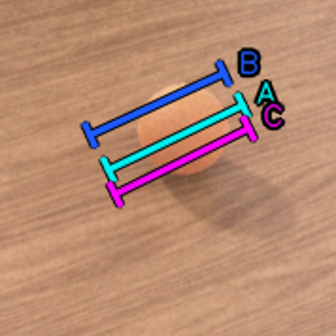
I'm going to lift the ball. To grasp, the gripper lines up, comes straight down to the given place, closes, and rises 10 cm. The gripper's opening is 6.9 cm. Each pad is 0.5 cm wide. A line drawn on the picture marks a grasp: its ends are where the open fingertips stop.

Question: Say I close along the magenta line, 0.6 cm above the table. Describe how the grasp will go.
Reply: It's held firmly, and lifts cleanly.
